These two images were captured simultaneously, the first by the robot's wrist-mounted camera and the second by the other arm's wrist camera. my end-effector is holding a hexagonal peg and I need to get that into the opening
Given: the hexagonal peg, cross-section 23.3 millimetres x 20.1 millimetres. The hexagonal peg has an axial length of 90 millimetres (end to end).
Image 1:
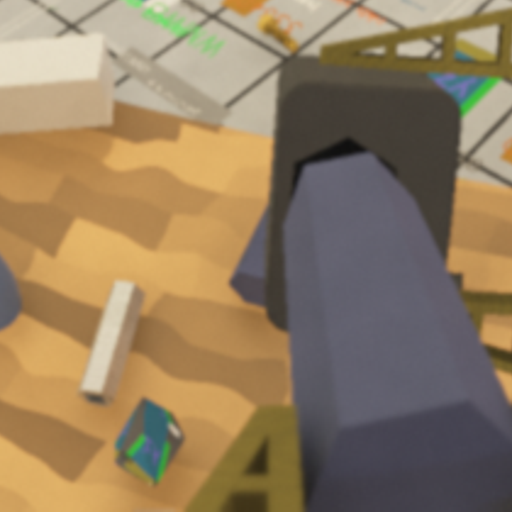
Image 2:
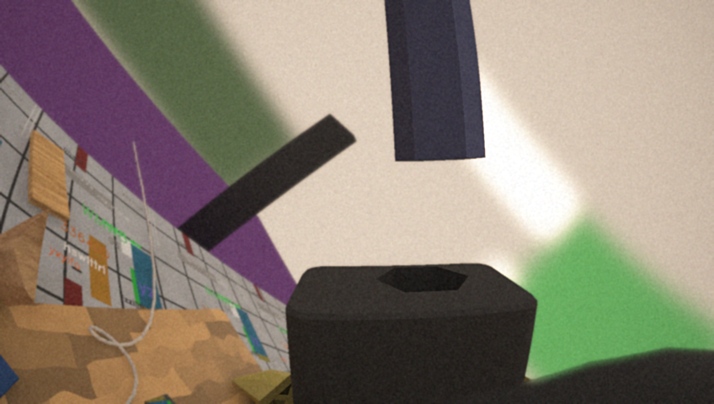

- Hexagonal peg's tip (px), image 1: [348, 212]
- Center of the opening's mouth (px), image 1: [343, 194]
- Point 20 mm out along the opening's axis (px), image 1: [351, 221]
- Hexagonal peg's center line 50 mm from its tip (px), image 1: [378, 331]
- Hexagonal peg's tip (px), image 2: [440, 159]
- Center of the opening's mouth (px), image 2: [423, 277]
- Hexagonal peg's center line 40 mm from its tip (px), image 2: [428, 12]
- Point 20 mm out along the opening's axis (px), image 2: [425, 199]
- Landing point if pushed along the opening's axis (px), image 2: [438, 275]
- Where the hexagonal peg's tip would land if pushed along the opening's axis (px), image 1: [337, 173]
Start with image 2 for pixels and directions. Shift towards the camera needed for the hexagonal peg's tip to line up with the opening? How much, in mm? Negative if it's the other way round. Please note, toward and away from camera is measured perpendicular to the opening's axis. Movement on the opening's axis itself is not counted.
3
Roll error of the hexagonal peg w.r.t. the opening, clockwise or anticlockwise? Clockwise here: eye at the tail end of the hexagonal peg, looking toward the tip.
Clockwise
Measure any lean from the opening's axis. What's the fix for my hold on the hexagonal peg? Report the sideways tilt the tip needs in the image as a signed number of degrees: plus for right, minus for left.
-2.5°
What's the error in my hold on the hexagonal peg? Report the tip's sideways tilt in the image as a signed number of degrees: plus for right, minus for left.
2.5°
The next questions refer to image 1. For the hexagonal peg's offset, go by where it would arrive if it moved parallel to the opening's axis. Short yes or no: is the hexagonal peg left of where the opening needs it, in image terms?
Yes
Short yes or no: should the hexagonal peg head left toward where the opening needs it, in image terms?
No
